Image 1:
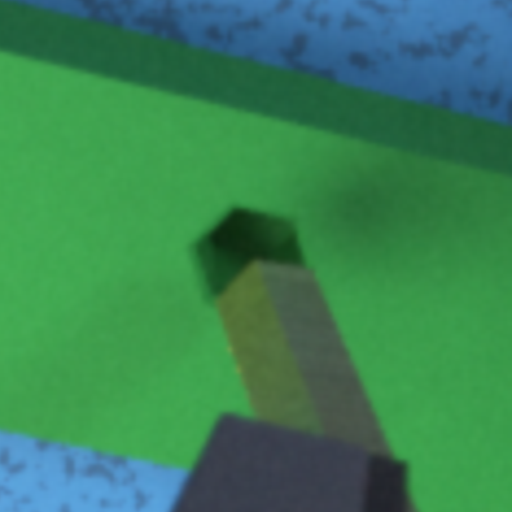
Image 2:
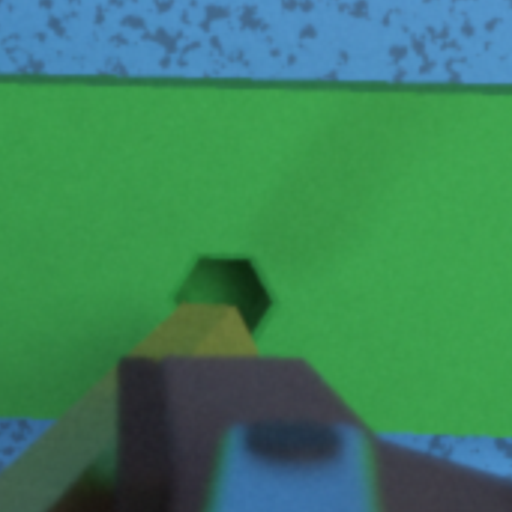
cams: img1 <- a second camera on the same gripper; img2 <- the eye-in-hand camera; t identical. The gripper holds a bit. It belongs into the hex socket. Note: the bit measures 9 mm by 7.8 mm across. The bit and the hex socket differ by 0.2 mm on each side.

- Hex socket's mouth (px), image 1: (251, 261)
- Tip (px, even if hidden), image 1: (270, 306)
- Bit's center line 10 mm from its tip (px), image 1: (295, 370)
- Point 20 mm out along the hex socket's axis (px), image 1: (253, 373)
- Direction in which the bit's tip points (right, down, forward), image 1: [-0.25, -0.57, 0.78]
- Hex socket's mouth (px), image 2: (222, 302)
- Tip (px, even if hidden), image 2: (208, 346)
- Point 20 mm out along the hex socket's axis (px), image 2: (219, 354)
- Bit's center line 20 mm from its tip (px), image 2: (156, 405)
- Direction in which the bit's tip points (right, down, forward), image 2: [0.26, -0.19, 0.95]
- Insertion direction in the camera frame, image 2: [0.09, -0.21, 0.97]
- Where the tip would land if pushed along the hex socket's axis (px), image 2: (211, 317)
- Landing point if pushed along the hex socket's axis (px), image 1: (268, 247)
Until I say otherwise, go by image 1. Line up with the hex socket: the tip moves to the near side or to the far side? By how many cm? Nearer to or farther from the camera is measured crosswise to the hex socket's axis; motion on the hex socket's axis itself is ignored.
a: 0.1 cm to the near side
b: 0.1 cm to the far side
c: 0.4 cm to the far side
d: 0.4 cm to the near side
b
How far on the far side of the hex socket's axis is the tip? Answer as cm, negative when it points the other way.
-0.1
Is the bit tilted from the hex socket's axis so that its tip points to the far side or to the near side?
Near side
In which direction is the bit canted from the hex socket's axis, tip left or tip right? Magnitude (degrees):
10 deg left
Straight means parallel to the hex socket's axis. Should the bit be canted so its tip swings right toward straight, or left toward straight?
Right
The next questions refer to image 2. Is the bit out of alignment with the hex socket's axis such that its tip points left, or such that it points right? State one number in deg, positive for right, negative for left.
+10
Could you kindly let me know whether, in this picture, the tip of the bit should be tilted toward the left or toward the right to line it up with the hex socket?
The tip should be tilted toward the left.
